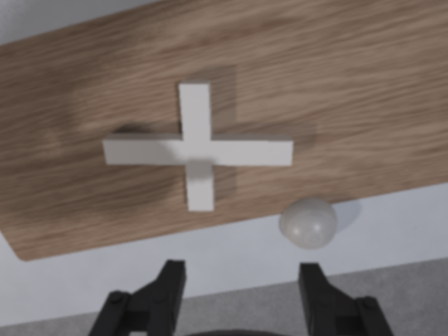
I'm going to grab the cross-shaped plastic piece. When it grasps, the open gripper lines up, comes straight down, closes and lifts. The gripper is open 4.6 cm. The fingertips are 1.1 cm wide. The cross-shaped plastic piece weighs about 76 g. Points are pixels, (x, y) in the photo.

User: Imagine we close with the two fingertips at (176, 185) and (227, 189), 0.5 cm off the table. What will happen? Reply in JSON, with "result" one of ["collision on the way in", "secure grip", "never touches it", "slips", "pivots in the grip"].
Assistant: {"result": "secure grip"}
